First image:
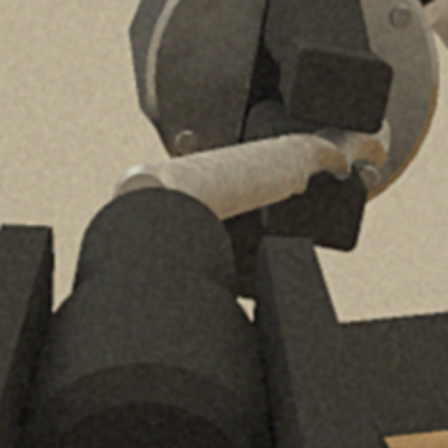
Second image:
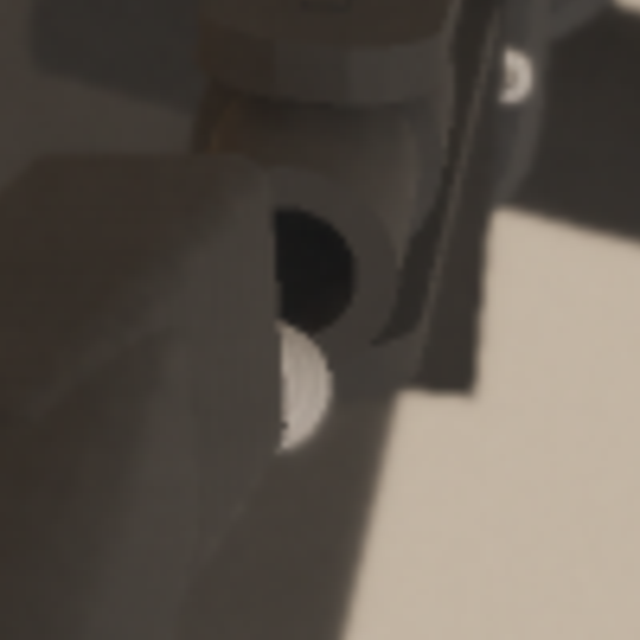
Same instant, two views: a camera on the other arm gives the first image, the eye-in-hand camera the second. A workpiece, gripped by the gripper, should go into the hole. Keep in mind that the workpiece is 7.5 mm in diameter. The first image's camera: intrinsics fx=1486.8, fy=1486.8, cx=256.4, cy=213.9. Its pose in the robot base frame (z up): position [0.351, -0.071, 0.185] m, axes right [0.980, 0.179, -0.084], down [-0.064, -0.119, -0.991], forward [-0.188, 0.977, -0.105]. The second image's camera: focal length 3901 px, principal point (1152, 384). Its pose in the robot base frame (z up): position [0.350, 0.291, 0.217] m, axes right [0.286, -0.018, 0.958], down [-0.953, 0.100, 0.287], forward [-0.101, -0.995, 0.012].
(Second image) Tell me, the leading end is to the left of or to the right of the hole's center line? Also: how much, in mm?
right, 0.6 mm

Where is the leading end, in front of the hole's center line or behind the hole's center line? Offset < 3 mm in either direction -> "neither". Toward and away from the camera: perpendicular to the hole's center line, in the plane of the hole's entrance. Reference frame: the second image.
neither

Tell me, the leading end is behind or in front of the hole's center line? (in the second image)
behind

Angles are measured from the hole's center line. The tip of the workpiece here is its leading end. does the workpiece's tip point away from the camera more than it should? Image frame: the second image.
yes

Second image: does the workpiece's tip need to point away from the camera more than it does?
no

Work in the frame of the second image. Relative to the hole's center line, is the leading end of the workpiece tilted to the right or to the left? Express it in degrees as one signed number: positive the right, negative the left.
12

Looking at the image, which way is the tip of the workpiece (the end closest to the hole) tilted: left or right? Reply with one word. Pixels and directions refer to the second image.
right
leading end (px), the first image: (143, 203)
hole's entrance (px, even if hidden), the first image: (156, 260)
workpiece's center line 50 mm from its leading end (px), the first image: (304, 161)
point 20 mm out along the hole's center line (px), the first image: (159, 194)
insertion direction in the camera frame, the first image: [0.05, 0.30, -0.95]
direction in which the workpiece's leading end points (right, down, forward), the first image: [-0.35, 0.11, -0.93]
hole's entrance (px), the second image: (285, 273)
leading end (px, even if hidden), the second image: (266, 387)
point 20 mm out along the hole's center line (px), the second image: (255, 389)
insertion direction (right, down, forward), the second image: [-0.12, -0.35, 0.93]
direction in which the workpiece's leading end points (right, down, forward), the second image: [-0.02, 0.07, 1.00]
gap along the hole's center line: 15.7 mm
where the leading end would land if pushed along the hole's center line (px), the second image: (289, 296)
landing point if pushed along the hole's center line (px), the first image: (139, 256)

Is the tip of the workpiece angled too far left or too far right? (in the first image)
Too far left

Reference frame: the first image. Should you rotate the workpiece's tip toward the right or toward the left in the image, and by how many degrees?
Toward the right, 24°
